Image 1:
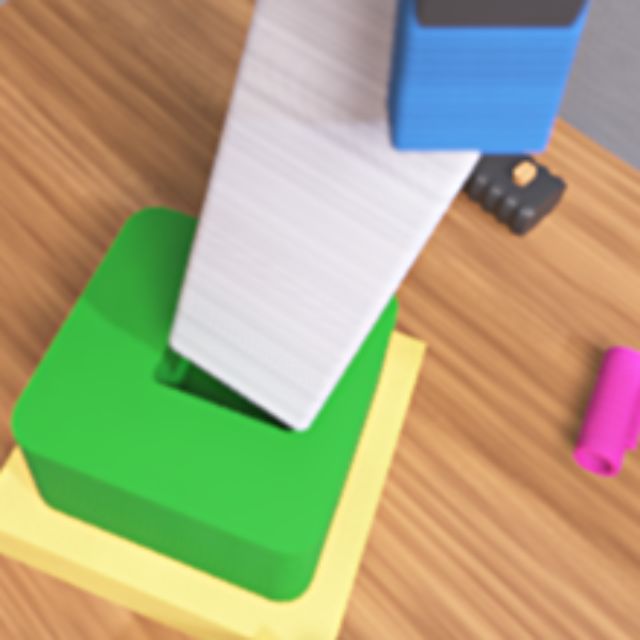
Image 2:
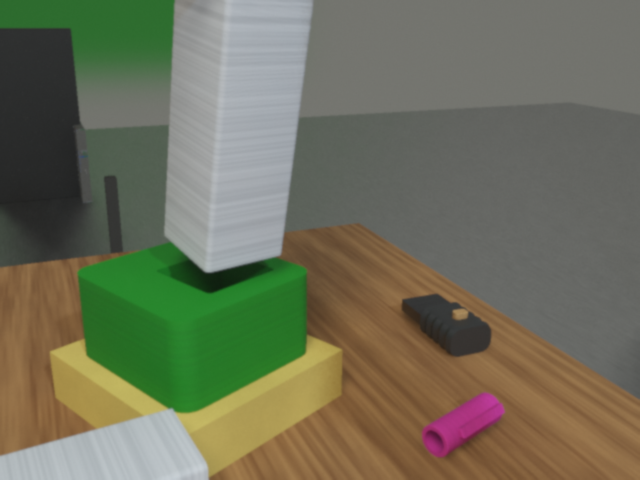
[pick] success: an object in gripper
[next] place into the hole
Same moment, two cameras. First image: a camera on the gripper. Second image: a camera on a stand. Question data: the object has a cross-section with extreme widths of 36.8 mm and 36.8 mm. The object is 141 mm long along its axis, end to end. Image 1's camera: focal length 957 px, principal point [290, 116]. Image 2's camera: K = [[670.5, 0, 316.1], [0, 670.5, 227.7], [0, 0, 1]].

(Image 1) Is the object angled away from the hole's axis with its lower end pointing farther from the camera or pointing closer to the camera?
farther
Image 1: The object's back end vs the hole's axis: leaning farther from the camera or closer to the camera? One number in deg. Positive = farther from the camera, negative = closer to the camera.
-4
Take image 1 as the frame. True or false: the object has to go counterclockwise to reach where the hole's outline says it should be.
True.
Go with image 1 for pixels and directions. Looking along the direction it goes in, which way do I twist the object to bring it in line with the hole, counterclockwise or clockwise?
Twist it 9° counterclockwise.
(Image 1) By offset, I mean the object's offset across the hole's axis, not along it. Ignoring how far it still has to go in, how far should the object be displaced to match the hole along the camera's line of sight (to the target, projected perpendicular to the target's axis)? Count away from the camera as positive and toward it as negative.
+3.0 mm
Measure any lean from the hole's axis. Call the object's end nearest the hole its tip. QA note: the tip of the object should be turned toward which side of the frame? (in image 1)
Right
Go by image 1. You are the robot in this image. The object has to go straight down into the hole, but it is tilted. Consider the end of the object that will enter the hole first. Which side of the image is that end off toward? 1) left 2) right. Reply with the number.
1
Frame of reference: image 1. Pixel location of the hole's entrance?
[249, 341]
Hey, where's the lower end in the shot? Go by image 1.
[274, 324]
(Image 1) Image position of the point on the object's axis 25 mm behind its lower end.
[296, 275]
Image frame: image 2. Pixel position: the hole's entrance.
[215, 270]
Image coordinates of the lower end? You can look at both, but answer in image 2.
[222, 244]
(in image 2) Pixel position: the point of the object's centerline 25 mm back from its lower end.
[227, 189]
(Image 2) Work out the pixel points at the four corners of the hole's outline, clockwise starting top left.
[154, 270], [220, 249], [275, 269], [209, 294]
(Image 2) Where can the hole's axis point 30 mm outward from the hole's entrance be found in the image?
[212, 204]
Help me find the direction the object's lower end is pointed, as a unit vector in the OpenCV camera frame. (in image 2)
[-0.14, 0.90, 0.42]
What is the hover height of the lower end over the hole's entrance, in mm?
13.9
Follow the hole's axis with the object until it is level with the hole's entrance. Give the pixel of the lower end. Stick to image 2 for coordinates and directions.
[223, 274]
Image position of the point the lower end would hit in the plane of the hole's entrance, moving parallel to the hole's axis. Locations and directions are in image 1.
[272, 353]
